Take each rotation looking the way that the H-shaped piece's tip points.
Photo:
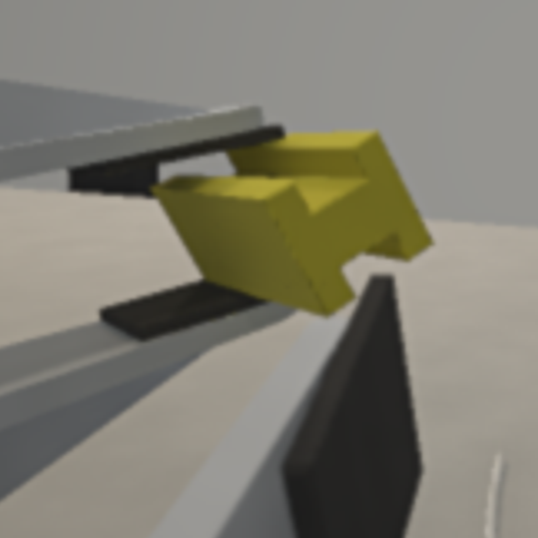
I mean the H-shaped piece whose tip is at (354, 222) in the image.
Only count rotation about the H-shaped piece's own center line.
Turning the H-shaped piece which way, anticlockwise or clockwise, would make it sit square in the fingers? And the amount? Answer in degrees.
17.2° anticlockwise
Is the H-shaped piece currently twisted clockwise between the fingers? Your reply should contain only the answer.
yes
